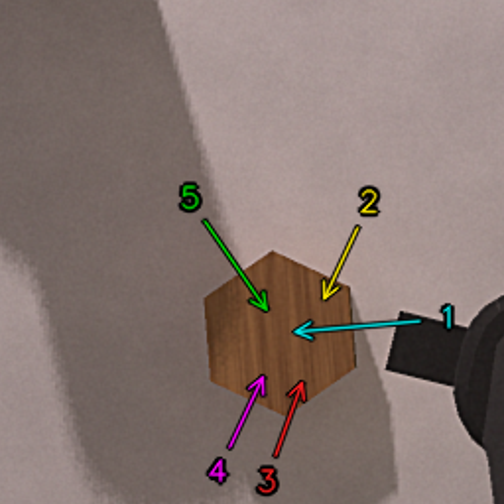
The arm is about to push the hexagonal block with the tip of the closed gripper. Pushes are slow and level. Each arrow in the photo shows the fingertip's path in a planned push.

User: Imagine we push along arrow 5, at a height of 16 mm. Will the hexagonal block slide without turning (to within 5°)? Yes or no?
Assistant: Yes
